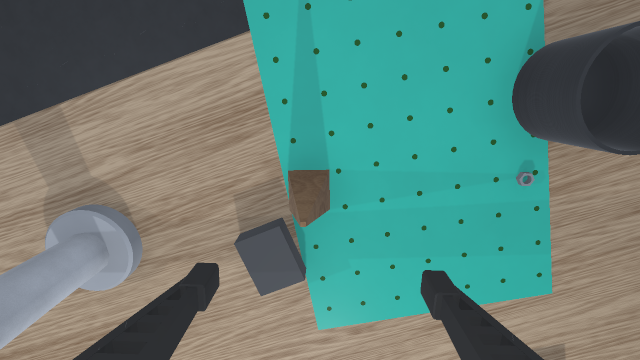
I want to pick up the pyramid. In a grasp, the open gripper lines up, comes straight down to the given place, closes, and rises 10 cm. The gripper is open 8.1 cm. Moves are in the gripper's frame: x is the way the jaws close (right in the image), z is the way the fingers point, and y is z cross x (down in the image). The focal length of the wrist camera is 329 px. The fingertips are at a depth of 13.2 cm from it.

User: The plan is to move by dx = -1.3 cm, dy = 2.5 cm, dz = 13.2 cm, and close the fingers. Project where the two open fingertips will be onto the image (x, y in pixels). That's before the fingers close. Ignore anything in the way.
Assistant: (255, 216) and (355, 220)

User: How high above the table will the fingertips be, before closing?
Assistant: 7.1 cm

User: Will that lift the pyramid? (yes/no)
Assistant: yes
